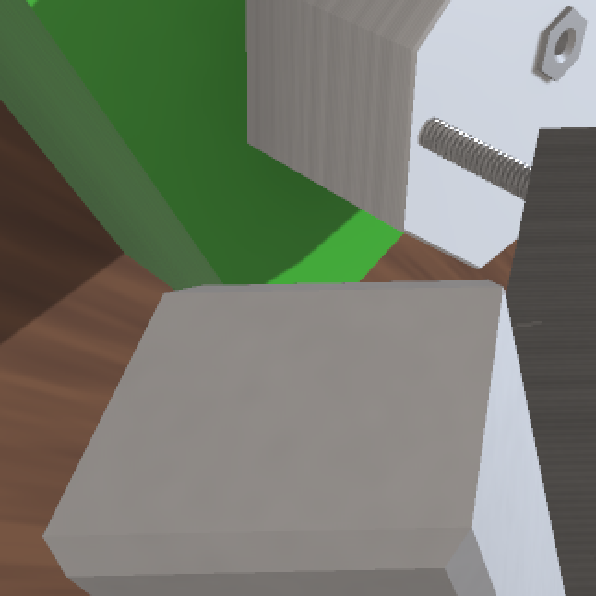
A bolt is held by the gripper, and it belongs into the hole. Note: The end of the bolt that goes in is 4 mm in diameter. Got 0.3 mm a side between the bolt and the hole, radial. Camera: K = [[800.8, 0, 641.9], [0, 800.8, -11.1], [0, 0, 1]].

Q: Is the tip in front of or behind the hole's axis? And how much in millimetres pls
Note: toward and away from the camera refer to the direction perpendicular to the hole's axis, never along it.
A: 33.9 mm in front

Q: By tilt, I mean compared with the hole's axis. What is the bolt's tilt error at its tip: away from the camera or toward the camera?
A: The tip is off by 7° toward the camera.

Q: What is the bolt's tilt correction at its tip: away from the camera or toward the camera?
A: The tip needs 7° away from the camera.

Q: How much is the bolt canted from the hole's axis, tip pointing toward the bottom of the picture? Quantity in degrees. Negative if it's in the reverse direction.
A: -2

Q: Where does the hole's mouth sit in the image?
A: [565, 45]

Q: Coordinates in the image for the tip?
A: [427, 131]

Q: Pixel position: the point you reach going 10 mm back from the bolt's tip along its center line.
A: [493, 165]

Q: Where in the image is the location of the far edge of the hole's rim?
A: [570, 48]

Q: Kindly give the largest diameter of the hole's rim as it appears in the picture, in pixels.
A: 27

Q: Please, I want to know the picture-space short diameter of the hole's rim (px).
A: 12

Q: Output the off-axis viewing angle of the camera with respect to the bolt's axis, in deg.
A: 64

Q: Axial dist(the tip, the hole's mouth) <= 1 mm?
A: No

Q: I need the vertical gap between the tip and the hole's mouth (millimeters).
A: 5.0

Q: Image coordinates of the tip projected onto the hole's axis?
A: [590, 55]

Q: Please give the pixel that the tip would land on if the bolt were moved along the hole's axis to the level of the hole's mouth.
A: [397, 116]
